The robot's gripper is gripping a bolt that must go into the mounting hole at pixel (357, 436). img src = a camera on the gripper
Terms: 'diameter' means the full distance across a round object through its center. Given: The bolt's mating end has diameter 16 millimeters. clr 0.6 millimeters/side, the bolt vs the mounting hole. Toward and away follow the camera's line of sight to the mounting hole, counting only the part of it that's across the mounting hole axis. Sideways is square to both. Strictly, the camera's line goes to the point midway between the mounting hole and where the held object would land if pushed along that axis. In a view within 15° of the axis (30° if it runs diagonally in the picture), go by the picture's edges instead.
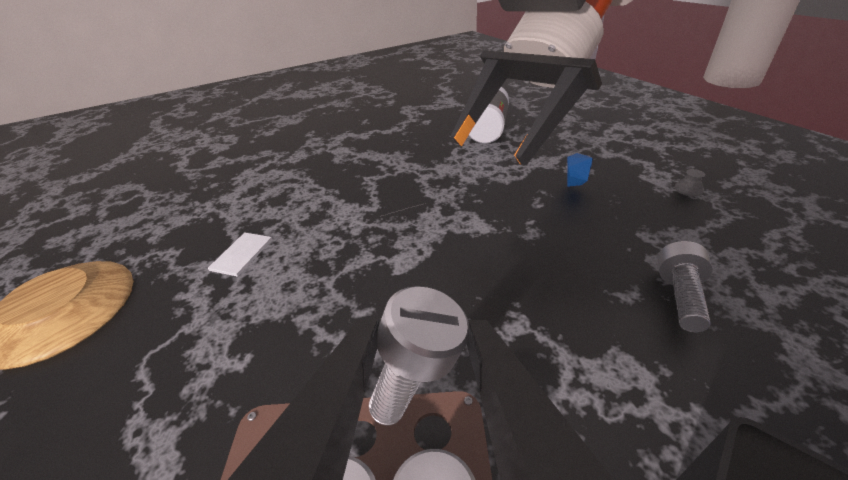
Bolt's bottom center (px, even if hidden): (386, 407)
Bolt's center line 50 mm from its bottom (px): (419, 339)
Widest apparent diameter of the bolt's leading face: 34 px
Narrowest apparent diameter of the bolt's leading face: 31 px
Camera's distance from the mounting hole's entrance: 19.9 cm
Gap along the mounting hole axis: 16.0 mm
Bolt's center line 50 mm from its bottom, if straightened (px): (368, 338)
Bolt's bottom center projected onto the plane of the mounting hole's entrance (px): (390, 424)

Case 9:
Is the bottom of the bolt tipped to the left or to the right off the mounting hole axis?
Left

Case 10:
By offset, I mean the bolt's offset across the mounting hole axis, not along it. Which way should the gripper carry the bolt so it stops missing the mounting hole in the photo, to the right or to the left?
It should carry it to the left.

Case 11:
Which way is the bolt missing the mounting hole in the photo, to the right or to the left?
It's missing it to the right.
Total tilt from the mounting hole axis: 21°
